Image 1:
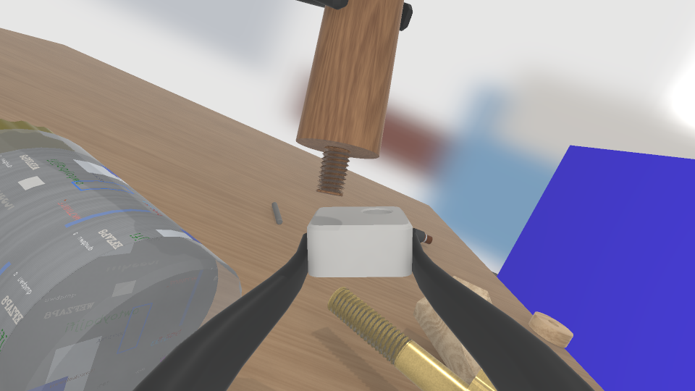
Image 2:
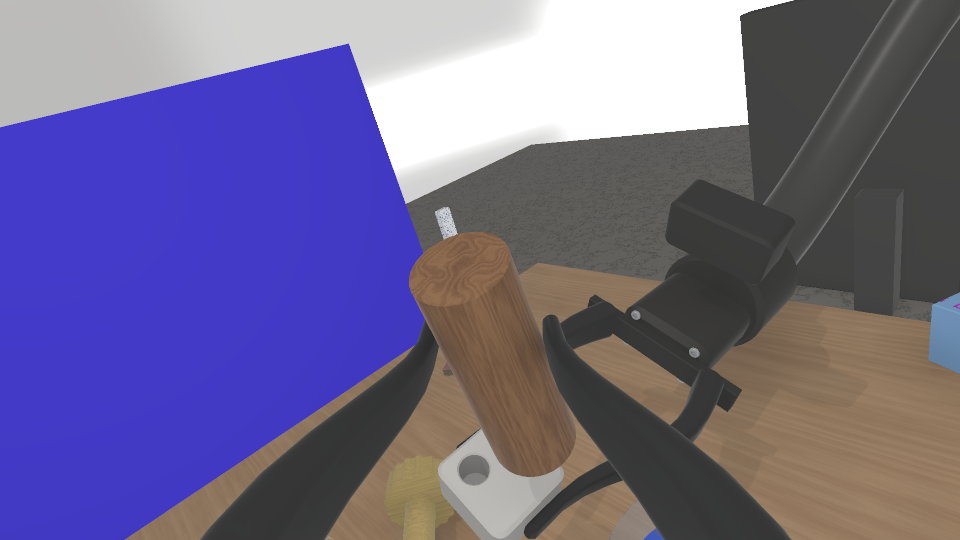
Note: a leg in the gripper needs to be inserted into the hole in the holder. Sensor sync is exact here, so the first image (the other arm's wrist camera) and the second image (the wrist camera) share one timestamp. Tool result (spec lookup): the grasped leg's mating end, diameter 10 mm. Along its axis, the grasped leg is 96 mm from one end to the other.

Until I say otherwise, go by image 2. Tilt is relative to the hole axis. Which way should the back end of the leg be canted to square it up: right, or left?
It should be canted right.
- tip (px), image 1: (329, 194)
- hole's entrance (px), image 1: (377, 211)
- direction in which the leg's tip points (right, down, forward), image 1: [-0.18, 0.98, -0.04]
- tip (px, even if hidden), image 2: (542, 456)
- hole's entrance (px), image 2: (474, 468)
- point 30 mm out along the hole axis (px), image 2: (471, 426)
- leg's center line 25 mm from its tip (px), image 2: (526, 420)
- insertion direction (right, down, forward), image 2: [0.01, 0.73, 0.68]
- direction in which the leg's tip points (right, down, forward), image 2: [0.28, 0.71, 0.65]
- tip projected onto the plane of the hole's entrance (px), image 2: (541, 469)
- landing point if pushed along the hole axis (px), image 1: (329, 221)
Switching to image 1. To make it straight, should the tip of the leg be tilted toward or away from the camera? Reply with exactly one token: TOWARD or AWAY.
AWAY
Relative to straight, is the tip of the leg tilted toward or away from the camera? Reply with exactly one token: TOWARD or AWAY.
TOWARD
